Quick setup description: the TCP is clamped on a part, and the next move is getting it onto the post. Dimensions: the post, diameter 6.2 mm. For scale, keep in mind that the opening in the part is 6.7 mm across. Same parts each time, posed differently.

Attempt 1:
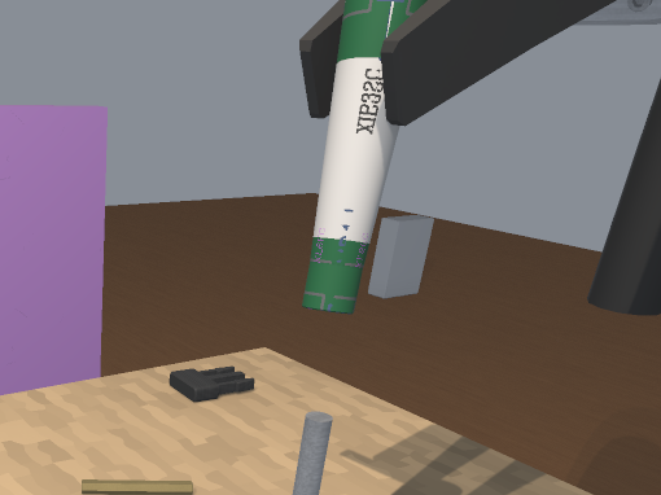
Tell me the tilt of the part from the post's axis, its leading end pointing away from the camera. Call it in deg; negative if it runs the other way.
-12

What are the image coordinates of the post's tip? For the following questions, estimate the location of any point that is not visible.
(319, 416)

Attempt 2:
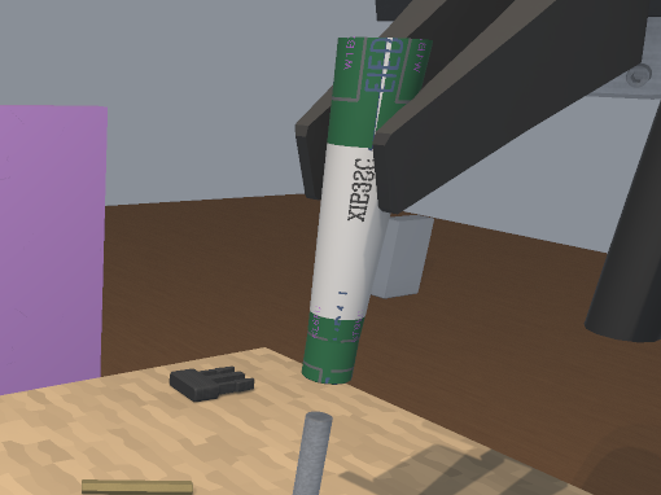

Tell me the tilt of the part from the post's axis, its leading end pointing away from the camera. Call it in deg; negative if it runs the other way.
0

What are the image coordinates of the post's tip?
(319, 416)

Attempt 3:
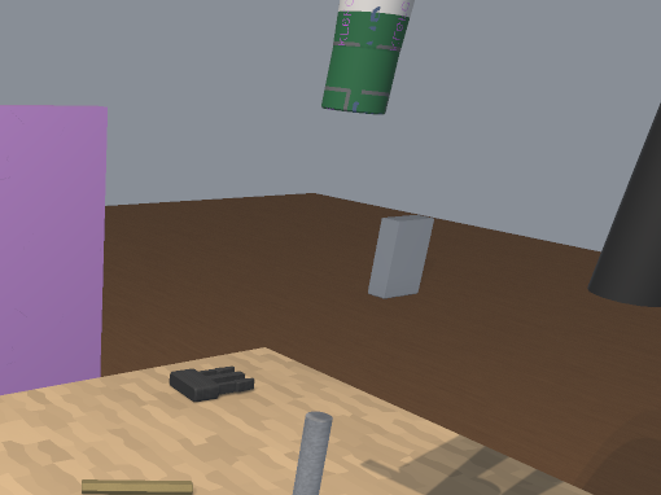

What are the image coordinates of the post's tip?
(319, 416)

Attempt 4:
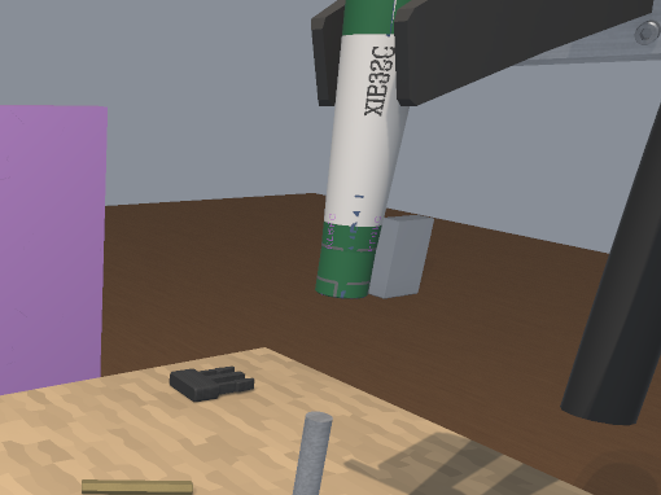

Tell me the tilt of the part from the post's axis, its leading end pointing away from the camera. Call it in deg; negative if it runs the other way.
-2

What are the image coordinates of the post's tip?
(319, 416)

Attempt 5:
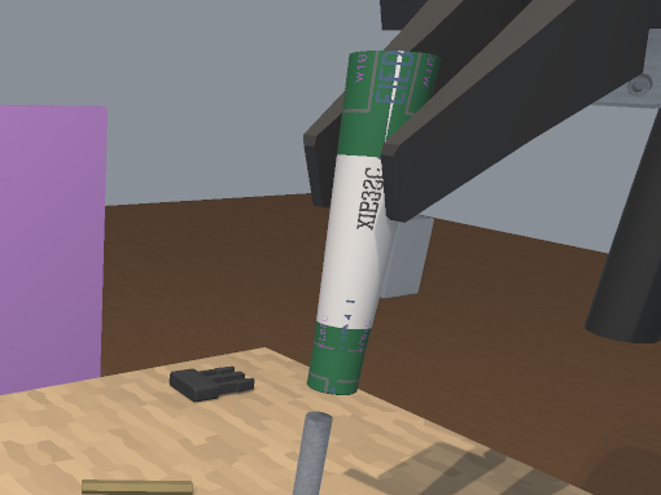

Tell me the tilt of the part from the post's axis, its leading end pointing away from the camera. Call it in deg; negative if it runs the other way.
-6

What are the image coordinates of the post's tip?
(319, 416)

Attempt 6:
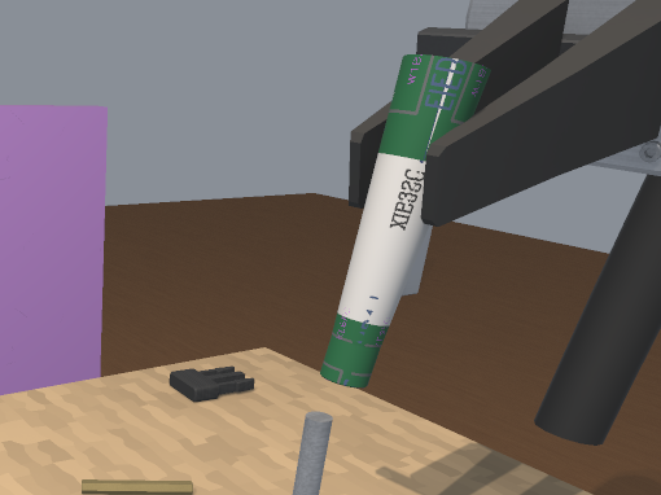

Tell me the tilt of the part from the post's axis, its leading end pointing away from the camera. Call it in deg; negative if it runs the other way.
-6

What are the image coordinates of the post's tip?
(319, 416)

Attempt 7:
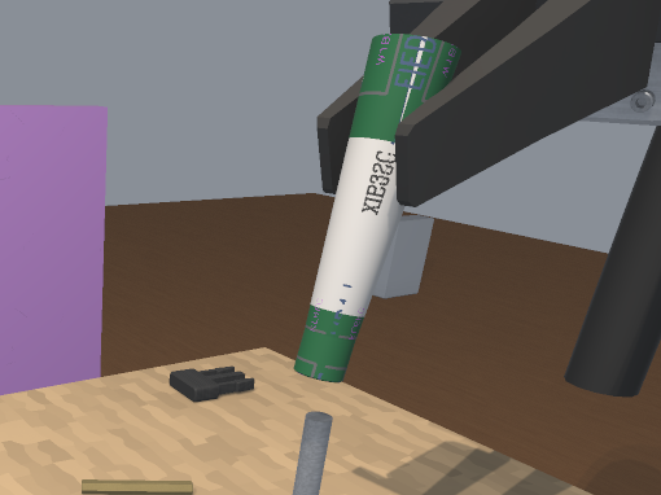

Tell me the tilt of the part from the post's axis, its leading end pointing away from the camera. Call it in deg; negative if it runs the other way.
-10

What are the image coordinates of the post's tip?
(319, 416)

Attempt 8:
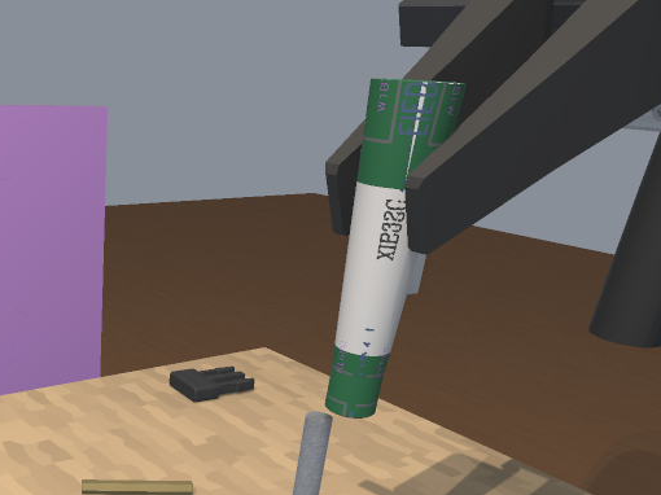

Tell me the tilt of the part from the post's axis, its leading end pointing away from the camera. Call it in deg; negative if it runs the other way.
1

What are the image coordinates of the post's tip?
(319, 416)
